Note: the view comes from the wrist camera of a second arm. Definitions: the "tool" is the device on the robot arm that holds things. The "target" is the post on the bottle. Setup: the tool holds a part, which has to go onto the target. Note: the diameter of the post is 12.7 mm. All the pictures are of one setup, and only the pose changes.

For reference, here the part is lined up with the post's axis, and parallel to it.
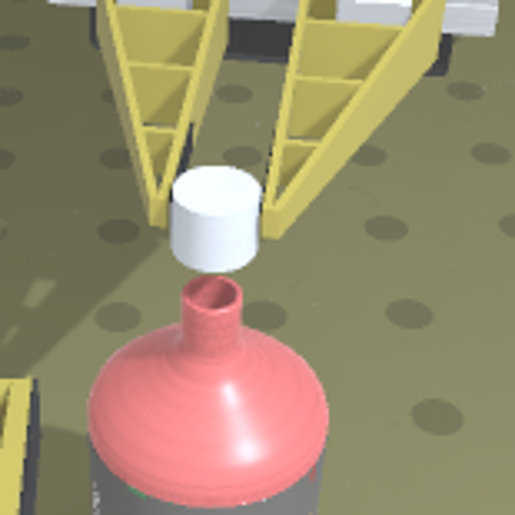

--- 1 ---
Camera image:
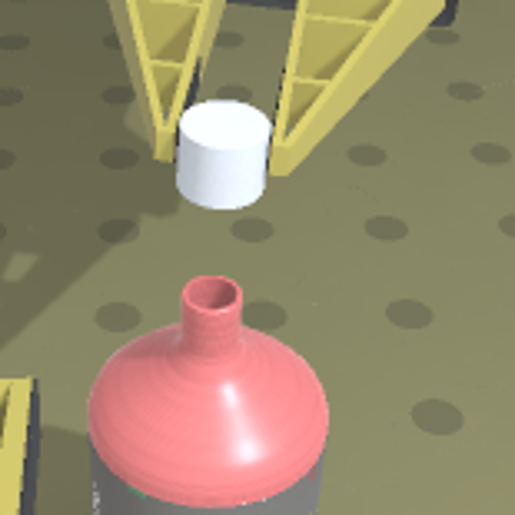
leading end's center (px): (219, 184)
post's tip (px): (212, 293)
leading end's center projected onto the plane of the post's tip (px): (215, 280)
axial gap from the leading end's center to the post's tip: 24.5 mm

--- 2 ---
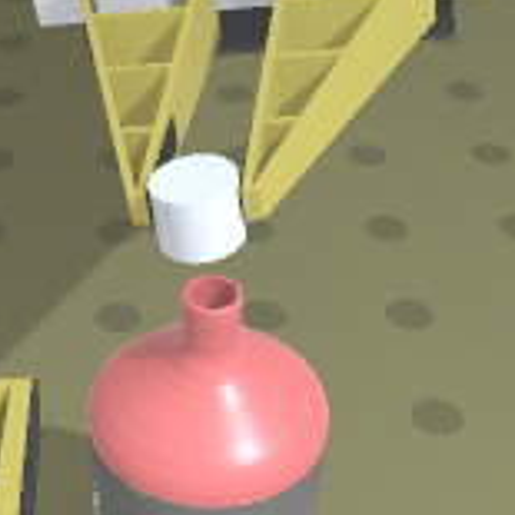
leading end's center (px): (203, 238)
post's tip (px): (212, 293)
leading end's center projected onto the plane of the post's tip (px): (200, 305)
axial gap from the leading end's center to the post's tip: 17.2 mm

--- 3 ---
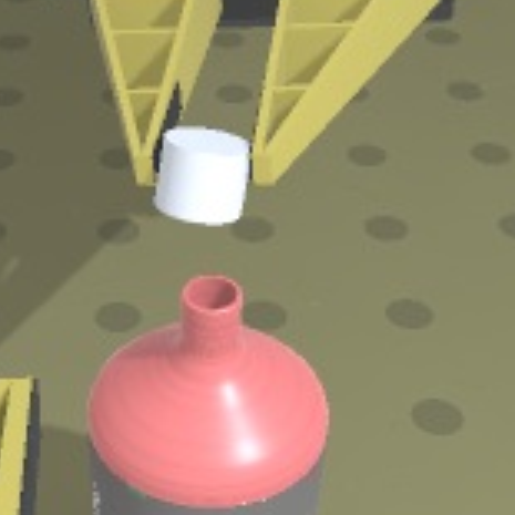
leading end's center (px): (197, 209)
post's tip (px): (212, 293)
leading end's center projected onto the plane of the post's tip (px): (194, 291)
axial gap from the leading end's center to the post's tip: 21.1 mm

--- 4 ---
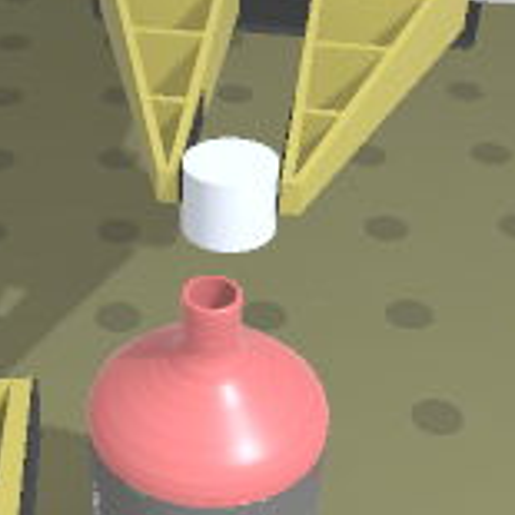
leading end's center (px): (228, 227)
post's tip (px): (212, 293)
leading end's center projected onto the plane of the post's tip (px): (222, 339)
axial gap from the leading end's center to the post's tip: 27.5 mm

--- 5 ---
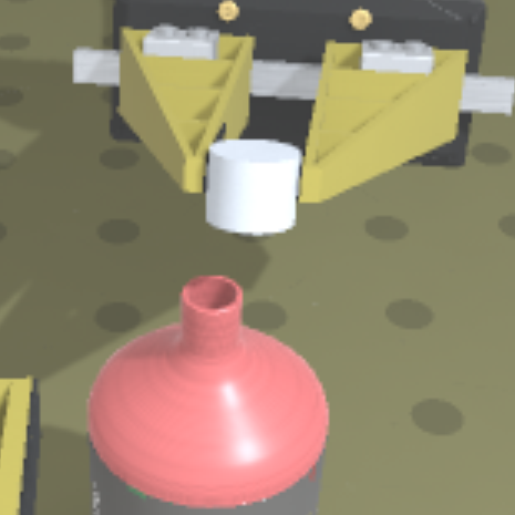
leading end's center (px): (249, 220)
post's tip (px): (212, 293)
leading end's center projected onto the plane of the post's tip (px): (244, 307)
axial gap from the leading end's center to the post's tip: 22.1 mm

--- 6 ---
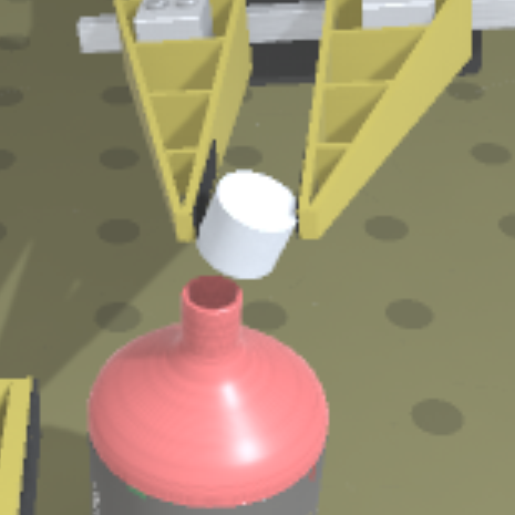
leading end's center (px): (235, 249)
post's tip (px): (212, 293)
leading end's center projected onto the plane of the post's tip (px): (233, 280)
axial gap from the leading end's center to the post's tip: 8.1 mm

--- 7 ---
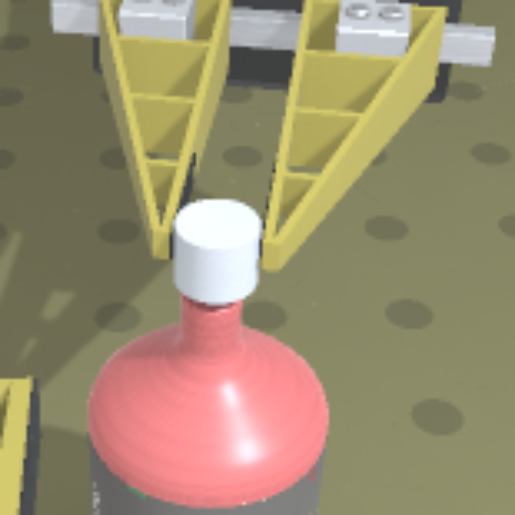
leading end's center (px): (215, 278)
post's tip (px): (212, 293)
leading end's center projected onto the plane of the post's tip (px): (214, 293)
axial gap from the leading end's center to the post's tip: 4.0 mm
